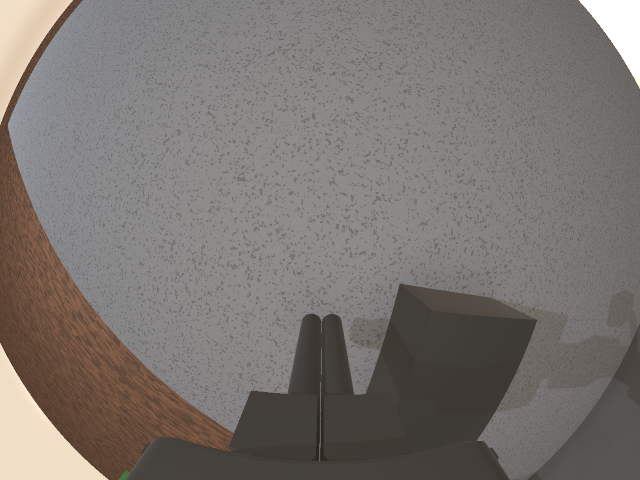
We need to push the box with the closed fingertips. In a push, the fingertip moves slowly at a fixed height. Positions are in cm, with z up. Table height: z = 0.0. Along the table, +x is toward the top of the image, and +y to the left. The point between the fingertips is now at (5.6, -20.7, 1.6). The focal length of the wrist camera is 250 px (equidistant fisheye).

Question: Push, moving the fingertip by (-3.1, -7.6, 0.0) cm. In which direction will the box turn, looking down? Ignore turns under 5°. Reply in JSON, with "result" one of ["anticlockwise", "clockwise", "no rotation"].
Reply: {"result": "no rotation"}

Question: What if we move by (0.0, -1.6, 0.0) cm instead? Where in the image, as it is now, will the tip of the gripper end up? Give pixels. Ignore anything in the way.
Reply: (345, 328)

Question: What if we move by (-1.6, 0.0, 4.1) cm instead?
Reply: (321, 384)

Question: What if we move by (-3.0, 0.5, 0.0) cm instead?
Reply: (315, 365)

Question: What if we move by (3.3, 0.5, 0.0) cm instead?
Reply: (313, 281)
